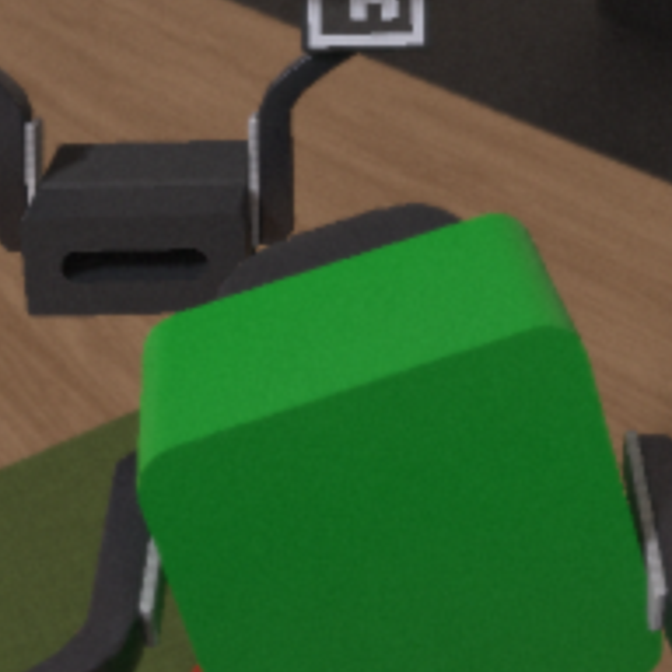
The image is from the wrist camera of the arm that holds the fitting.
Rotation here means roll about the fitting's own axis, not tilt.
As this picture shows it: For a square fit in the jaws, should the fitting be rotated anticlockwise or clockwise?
Clockwise

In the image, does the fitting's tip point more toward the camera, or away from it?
Away

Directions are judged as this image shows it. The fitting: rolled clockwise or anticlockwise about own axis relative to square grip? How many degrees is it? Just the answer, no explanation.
14 degrees anticlockwise

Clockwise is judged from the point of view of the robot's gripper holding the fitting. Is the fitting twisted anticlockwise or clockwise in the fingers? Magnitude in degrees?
14 degrees anticlockwise

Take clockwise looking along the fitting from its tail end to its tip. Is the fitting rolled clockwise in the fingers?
No
